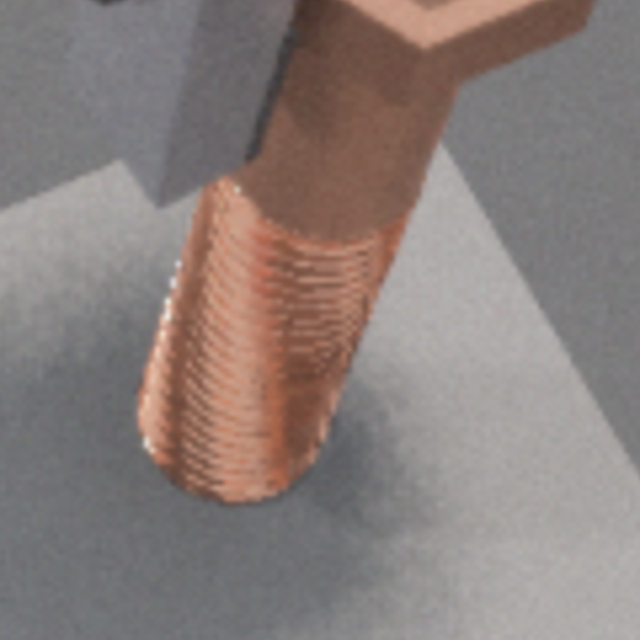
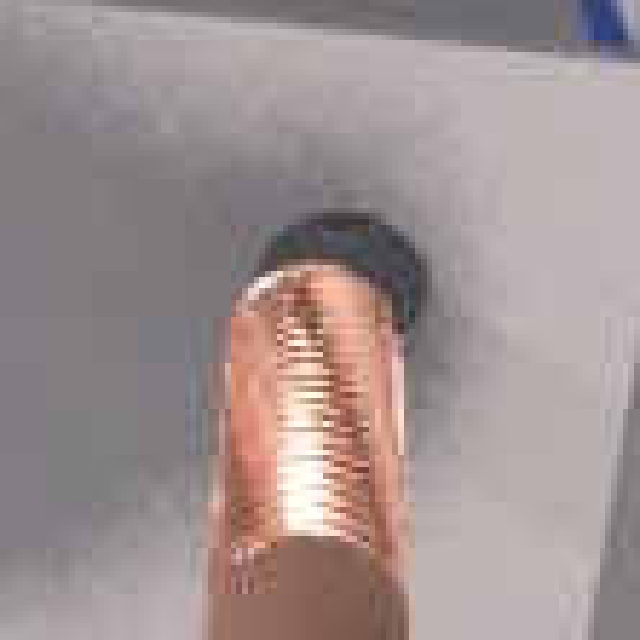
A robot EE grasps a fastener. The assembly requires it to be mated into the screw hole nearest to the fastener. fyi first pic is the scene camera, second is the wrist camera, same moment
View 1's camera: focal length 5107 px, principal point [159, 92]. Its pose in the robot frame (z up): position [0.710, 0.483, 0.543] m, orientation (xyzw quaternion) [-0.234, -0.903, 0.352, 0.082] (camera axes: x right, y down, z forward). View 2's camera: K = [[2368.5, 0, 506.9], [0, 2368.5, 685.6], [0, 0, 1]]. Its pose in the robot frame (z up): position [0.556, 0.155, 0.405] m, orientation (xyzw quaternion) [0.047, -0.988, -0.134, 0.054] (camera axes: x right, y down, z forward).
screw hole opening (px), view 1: [234, 414]
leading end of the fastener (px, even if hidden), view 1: [229, 419]
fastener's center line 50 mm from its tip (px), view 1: [301, 213]
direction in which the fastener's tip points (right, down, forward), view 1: [-0.13, 0.45, 0.88]
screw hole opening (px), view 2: [343, 295]
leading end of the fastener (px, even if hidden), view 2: [314, 338]
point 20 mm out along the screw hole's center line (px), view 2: [343, 367]
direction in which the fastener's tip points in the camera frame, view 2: [-0.06, -0.54, 0.84]
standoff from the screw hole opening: 7.3 mm
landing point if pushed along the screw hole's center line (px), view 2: [314, 312]
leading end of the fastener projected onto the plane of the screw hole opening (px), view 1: [219, 447]
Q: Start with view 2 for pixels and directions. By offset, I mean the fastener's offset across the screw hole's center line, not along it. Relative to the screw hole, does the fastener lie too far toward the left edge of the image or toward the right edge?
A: It lies too far toward the left edge.
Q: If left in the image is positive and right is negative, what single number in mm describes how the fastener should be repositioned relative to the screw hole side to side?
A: -3.4 mm
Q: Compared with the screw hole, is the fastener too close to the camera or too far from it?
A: Too far
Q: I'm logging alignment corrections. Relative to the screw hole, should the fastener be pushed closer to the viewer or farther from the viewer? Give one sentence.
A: It should be pushed closer to the viewer.
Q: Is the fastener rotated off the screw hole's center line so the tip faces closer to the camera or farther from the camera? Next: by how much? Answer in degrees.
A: 0°
